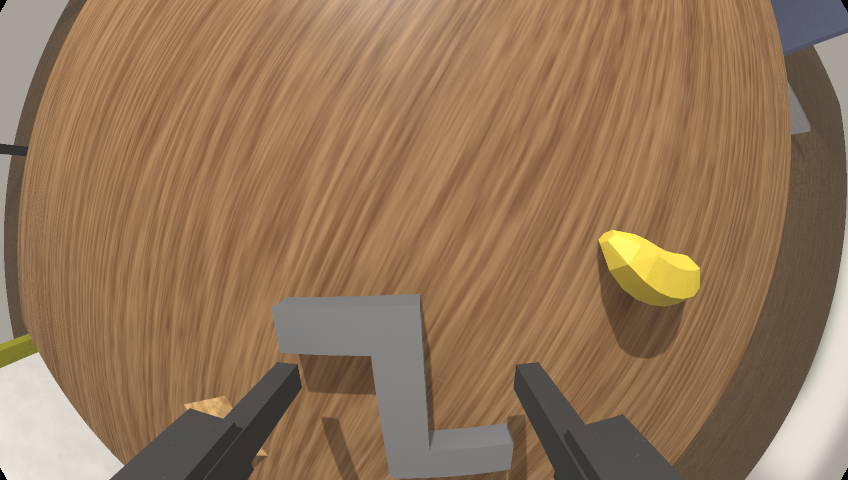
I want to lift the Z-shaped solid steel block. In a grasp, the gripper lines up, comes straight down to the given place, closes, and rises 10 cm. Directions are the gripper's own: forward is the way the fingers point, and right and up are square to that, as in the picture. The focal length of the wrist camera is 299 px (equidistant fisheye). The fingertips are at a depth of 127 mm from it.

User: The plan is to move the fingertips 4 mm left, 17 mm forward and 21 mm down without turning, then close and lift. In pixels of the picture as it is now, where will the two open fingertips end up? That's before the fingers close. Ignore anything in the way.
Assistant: (310, 392) and (495, 393)

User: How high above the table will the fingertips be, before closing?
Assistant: 13 mm

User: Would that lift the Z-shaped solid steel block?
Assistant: Yes.

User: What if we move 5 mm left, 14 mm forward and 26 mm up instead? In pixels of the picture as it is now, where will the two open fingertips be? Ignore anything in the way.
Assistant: (293, 316) and (499, 316)
